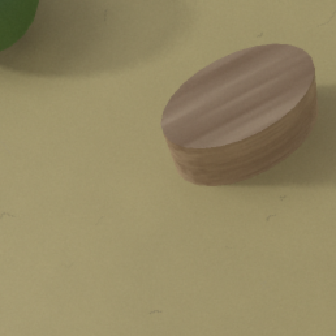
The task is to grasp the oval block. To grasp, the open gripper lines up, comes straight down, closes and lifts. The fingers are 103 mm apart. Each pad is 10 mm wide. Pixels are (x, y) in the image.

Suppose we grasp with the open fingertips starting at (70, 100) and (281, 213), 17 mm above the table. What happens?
It slips out as the fingers close.
